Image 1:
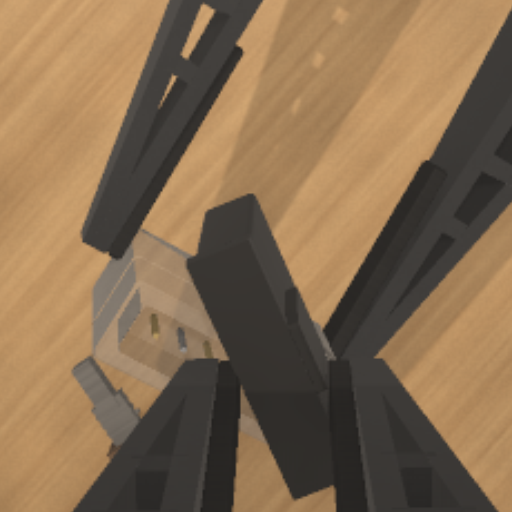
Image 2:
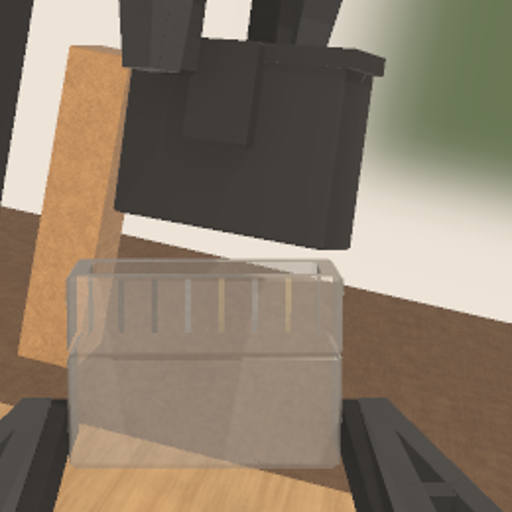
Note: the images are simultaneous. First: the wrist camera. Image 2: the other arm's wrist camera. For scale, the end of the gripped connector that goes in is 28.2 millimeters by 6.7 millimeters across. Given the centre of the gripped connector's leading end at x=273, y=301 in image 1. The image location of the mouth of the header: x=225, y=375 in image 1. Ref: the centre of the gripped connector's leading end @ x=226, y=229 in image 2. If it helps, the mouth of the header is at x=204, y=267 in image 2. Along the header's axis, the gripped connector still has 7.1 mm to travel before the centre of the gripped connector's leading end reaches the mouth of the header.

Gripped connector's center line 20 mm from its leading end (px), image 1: x=271, y=370
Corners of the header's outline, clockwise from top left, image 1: x=145, y=303, x=330, y=400, x=301, y=444, x=116, y=350
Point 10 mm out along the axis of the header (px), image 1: x=234, y=410
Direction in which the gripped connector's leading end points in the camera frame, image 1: [-0.03, -0.22, 0.98]
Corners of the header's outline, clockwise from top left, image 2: x=93, y=262, x=316, y=262, x=322, y=273, x=87, y=273
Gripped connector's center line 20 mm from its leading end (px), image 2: x=249, y=51
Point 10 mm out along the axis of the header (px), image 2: x=204, y=188
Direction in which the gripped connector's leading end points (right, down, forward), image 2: [-0.13, 0.99, 0.04]
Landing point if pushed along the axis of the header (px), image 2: x=225, y=292
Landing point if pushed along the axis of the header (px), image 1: x=265, y=281
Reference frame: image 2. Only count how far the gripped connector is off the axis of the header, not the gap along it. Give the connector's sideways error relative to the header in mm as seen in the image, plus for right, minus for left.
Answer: +2.5 mm
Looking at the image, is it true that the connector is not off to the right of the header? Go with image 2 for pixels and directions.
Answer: No
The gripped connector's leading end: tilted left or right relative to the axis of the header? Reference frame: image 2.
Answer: Left
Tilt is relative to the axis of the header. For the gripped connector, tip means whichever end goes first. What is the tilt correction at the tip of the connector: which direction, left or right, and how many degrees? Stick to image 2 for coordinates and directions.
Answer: Right, 7°
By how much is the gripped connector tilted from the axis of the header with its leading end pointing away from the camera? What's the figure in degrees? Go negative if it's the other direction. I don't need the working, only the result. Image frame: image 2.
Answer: -5
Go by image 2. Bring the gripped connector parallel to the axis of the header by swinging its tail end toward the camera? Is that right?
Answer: Yes
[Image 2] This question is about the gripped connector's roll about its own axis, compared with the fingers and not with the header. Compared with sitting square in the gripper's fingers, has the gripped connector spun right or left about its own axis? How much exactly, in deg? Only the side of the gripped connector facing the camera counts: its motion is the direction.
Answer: Right, 23°
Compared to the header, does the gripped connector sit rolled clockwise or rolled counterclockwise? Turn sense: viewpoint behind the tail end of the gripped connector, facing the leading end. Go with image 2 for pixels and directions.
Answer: Clockwise
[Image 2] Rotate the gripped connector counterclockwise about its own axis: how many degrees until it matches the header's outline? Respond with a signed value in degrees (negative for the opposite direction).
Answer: 35
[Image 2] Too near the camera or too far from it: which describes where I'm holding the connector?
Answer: Too near the camera.
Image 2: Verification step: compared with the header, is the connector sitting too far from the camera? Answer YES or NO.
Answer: NO
